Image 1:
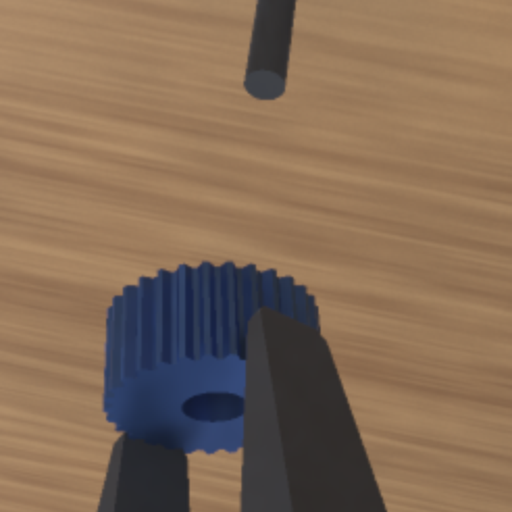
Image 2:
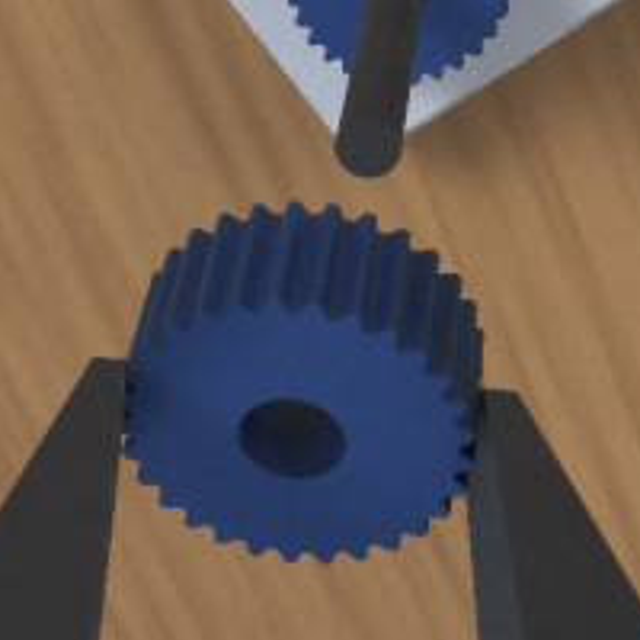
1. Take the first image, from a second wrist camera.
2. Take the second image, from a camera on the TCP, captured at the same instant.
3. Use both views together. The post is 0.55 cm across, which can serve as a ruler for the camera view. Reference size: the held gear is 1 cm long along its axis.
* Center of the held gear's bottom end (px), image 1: (212, 316)
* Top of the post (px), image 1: (264, 85)
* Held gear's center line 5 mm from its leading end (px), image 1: (213, 361)
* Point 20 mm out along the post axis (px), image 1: (247, 207)
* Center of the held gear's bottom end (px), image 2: (311, 337)
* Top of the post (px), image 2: (368, 147)
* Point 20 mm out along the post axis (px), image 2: (348, 259)
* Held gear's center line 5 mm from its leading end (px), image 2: (301, 388)
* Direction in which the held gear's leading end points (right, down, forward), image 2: [0.20, -0.63, 0.75]
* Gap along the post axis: 35 mm
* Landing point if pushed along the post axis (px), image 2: (352, 129)
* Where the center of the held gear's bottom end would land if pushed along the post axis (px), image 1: (249, 85)
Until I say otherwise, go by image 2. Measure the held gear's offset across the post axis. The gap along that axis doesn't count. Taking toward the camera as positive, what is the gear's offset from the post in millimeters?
1 mm
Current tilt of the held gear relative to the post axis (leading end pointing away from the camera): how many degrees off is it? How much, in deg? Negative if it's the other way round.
-12
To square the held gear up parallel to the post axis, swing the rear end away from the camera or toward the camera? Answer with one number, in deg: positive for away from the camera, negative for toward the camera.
-12
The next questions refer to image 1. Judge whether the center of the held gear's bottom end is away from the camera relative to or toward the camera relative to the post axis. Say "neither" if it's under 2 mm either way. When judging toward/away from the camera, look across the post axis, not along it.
neither
